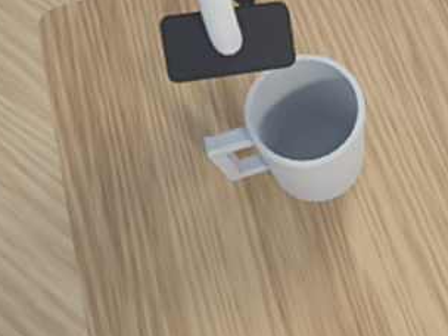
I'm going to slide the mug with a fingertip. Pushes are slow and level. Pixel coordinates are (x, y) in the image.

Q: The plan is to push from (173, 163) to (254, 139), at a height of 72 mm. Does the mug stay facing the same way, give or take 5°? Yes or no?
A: Yes

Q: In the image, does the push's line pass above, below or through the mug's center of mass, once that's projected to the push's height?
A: Through it

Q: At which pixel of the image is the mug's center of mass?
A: (303, 139)

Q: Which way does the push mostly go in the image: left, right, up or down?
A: right
